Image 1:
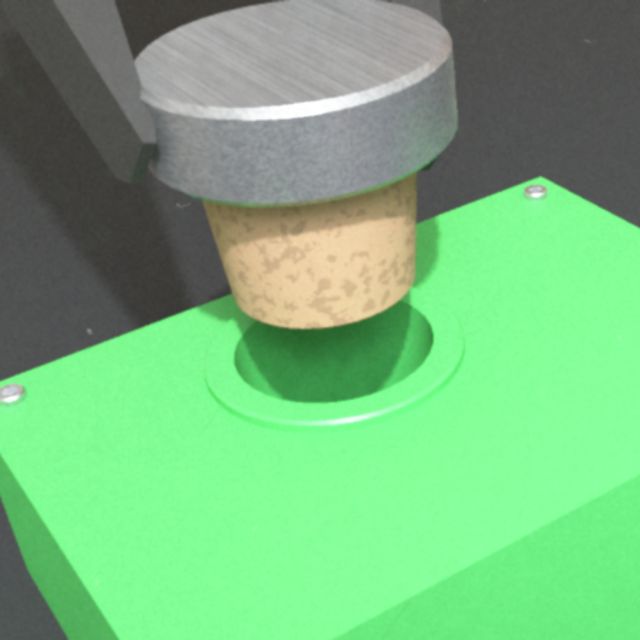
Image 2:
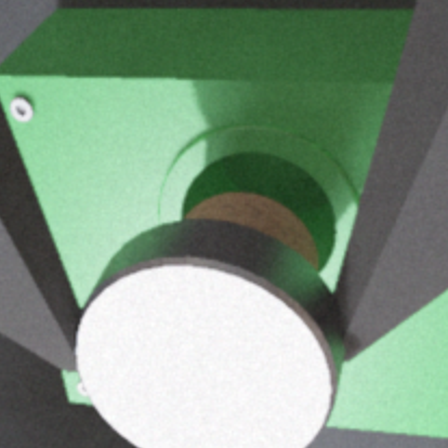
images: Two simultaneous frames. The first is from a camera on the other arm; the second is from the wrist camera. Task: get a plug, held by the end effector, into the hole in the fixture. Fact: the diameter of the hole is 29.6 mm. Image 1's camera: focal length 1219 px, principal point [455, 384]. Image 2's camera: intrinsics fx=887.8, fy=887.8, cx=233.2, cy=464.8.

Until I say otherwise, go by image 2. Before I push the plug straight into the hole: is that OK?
Yes. It's lined up and straight, so push it straight in.
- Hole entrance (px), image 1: [333, 344]
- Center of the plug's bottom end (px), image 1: [324, 279]
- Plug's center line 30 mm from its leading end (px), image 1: [293, 76]
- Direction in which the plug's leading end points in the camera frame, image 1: [0.07, 0.82, 0.57]
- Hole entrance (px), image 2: [257, 228]
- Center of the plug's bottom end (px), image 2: [245, 260]
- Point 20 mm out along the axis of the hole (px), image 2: [235, 287]
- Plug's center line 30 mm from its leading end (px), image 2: [206, 364]
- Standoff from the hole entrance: 11.1 mm
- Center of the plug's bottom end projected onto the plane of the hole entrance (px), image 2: [257, 228]
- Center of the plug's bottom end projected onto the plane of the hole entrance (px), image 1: [334, 344]
